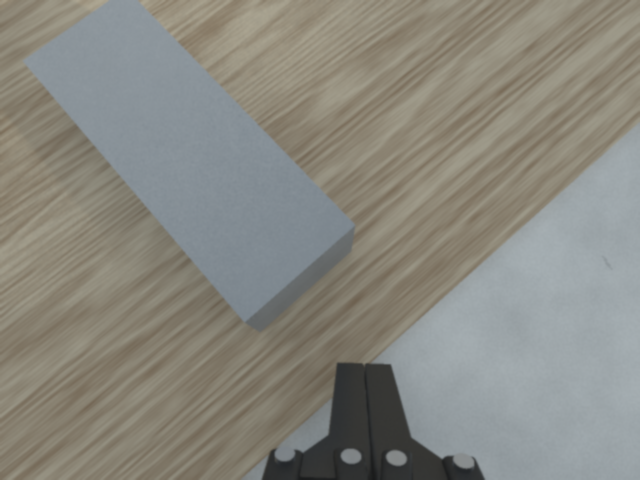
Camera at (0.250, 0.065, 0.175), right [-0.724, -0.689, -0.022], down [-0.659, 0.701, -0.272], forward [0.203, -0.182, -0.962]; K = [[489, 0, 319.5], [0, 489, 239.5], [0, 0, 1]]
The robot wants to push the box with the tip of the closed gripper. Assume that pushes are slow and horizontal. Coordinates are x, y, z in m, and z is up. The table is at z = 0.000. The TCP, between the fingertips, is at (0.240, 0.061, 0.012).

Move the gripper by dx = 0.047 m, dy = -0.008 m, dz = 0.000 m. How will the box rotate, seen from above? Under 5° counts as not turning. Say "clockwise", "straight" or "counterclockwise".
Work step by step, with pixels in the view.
The push goes from (362, 393) to (276, 276).
In the view, it goes mostly up.
The center of mass is at (192, 159). Projected to the push's height, it's at (195, 163).
The push's line passes through the center of mass.
Pushing up, through the center of mass, slides it with almost no turn.
Answer: straight
